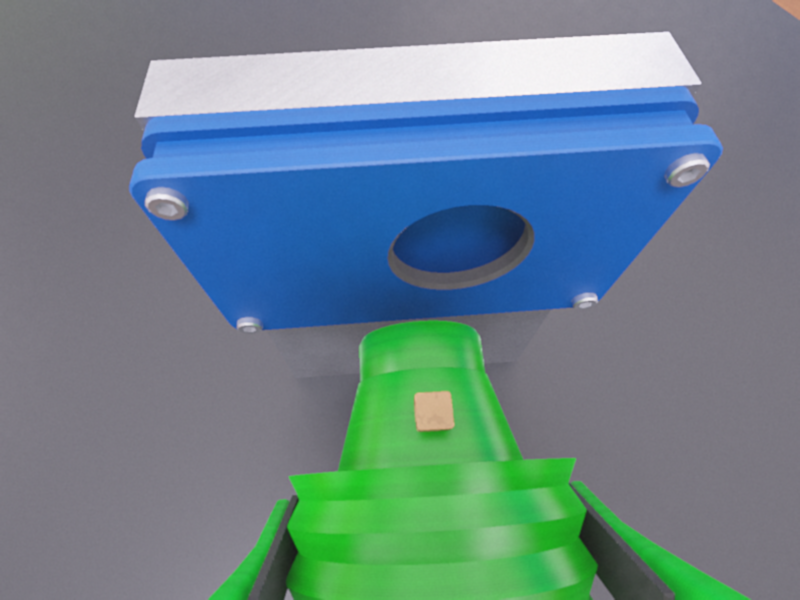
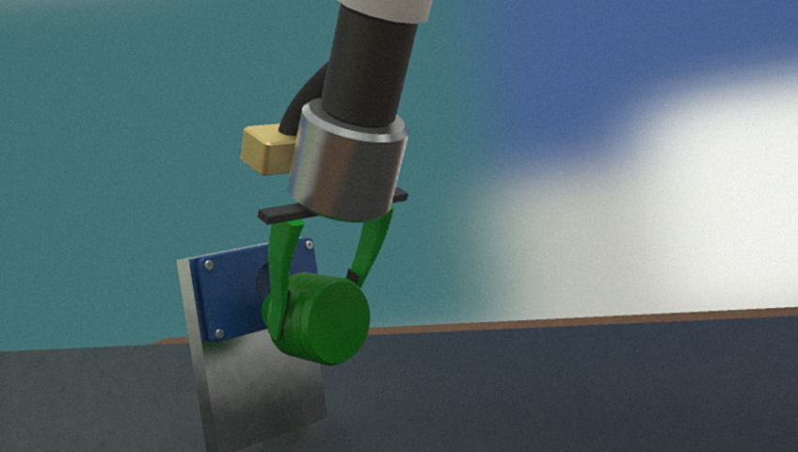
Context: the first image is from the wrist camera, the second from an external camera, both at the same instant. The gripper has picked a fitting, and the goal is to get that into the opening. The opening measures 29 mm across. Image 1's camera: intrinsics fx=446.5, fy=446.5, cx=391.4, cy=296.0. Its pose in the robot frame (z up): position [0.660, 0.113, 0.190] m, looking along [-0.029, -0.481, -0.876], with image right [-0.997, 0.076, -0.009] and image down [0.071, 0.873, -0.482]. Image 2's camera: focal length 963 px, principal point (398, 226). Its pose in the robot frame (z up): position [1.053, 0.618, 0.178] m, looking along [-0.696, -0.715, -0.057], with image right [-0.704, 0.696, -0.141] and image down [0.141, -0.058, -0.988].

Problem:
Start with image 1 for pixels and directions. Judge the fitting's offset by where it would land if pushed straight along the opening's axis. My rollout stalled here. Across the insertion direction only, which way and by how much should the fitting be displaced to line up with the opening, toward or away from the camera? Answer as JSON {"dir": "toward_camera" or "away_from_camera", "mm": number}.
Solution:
{"dir": "toward_camera", "mm": 15.9}
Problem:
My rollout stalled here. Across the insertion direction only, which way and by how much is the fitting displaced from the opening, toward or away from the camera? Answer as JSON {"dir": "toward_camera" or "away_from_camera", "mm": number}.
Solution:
{"dir": "away_from_camera", "mm": 15.9}
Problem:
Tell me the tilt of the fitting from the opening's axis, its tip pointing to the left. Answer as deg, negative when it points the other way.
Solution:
-2
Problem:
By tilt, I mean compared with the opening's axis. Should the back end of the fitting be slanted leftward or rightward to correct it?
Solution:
It should be slanted rightward.
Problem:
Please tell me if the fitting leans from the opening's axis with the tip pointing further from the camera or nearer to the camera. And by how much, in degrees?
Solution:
Nearer, 6°
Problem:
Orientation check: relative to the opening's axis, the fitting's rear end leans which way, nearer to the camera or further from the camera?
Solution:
Further
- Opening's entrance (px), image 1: (460, 253)
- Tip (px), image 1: (419, 339)
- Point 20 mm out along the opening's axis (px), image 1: (475, 339)
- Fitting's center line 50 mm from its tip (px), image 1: (440, 589)
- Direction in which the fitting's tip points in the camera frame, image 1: [-0.06, -0.92, 0.38]
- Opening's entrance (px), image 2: (273, 282)
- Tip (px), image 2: (276, 309)
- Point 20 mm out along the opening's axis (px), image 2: (290, 282)
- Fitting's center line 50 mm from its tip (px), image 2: (322, 318)
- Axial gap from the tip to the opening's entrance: 11.7 mm
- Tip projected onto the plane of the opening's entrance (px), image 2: (266, 309)
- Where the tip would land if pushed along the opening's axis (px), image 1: (414, 295)
